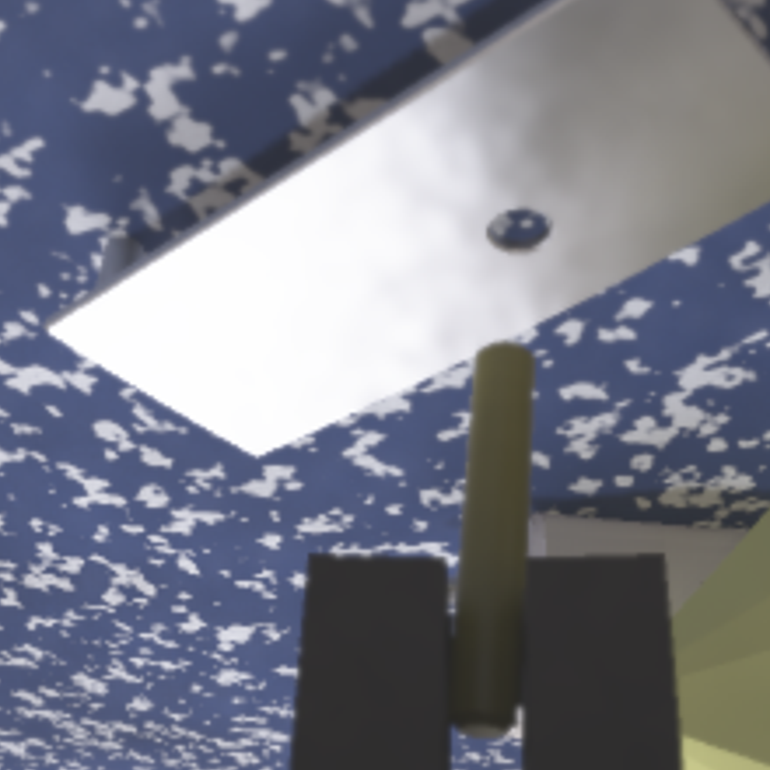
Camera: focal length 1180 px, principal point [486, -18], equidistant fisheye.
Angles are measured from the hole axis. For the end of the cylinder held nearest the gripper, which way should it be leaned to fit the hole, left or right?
right
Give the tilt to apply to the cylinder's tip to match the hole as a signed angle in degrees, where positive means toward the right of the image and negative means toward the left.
-5°
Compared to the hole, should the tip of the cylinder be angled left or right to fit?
Left.
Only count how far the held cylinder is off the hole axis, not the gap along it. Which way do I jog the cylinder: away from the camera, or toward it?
toward
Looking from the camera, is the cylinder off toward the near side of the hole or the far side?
Far side
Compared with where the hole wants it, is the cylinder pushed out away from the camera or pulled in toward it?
Pushed out
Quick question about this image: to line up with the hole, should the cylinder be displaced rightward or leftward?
It should be displaced rightward.
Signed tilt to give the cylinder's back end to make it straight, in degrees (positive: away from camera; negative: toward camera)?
-2°
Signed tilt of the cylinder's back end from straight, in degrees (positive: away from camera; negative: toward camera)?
+2°
